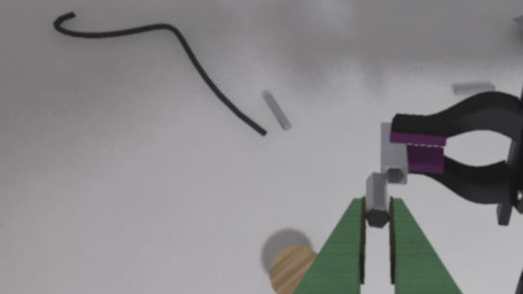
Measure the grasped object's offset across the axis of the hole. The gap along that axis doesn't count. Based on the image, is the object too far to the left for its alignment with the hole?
Yes
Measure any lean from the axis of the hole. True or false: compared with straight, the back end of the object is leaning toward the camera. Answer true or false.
true
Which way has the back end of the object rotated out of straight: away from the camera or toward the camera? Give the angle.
Toward the camera, 21°
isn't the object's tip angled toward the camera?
no
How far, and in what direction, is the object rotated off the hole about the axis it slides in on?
11 degrees clockwise
